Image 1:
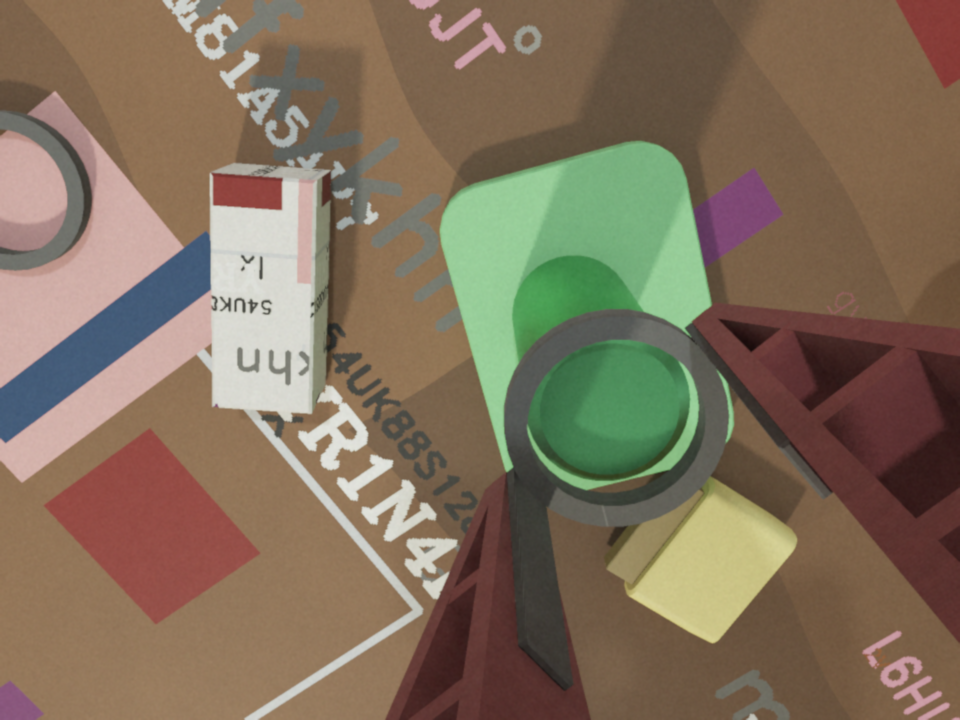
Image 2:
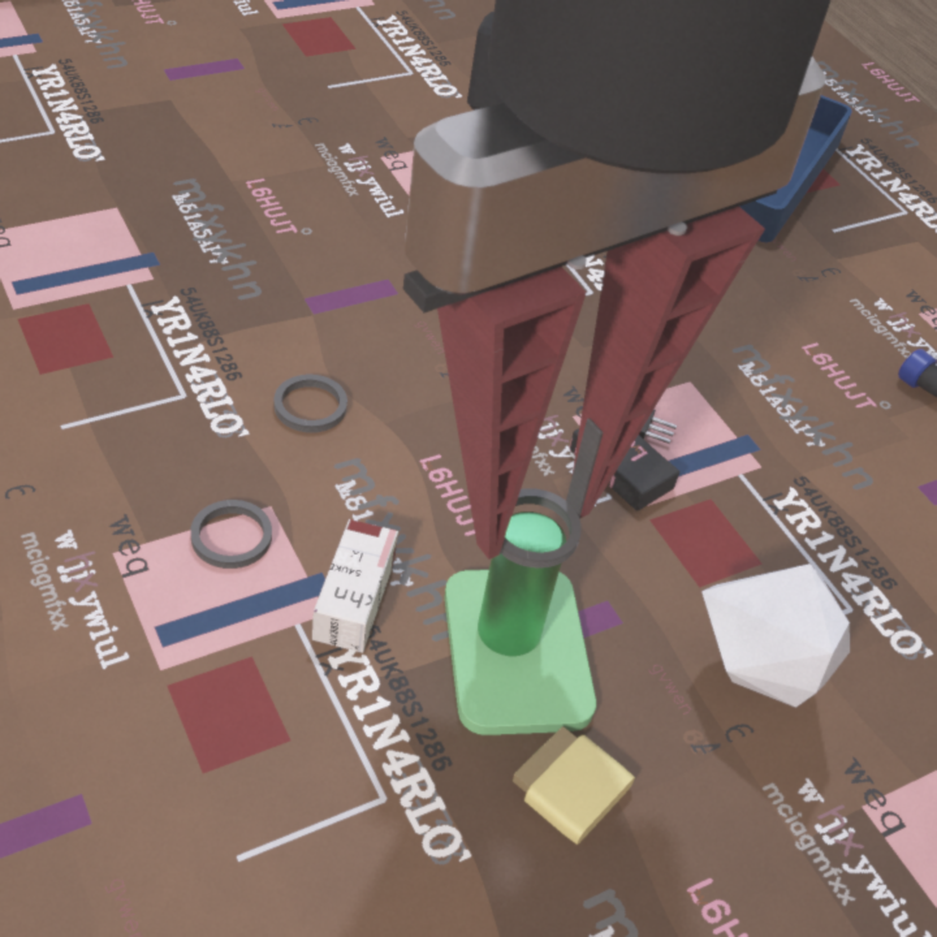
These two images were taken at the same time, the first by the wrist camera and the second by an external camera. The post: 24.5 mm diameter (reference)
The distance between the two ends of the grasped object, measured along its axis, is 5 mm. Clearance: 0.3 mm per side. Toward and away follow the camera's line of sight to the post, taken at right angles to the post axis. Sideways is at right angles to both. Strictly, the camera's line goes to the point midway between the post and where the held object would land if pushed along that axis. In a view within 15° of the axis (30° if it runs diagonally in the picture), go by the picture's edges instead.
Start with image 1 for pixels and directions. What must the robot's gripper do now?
It's lined up and straight, so guide it straight on.
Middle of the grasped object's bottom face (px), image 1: x=612, y=413
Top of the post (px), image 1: x=609, y=410
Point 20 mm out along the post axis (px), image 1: x=631, y=465
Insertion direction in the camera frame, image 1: [0.00, -0.30, 0.96]
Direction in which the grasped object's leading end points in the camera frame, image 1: [0.00, -0.30, 0.96]
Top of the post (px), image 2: x=532, y=534
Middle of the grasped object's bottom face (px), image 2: x=533, y=531
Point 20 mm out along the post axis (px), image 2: x=541, y=497
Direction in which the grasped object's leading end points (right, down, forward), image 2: [-0.12, 0.67, 0.74]
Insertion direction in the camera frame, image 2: [-0.12, 0.66, 0.74]
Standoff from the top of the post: 1.5 mm
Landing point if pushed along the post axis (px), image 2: x=532, y=534
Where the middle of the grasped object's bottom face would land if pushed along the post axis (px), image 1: x=610, y=410
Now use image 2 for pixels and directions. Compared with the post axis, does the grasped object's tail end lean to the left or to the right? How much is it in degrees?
0°
